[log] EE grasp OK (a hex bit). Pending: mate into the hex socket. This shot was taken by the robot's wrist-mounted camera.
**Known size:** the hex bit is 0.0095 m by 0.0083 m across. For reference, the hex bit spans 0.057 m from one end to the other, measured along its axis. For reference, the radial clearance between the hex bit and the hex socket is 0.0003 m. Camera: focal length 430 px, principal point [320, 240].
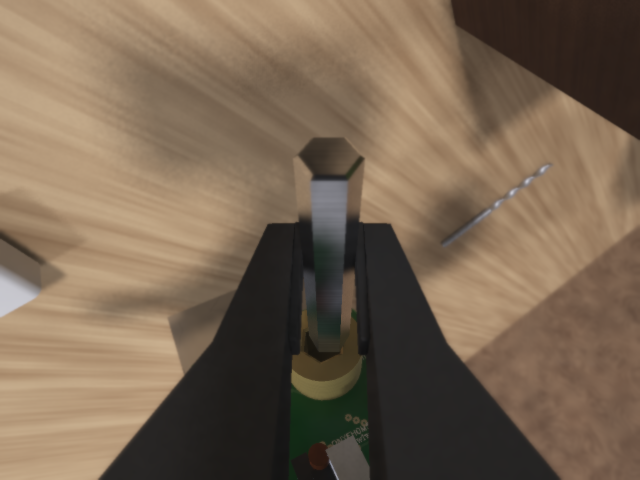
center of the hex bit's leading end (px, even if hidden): [329, 336]
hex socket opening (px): [322, 341]
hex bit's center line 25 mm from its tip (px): [329, 282]
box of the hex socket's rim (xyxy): [303, 323, 341, 360]
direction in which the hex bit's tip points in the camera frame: [0.02, 0.60, 0.80]
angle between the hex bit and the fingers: 90 degrees
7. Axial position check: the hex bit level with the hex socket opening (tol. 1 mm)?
no
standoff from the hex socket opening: 3.7 mm
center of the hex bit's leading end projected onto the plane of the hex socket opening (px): [329, 343]
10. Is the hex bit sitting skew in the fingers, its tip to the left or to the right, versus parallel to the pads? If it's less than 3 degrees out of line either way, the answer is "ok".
ok
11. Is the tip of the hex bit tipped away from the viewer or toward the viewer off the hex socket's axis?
away
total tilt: 3 degrees
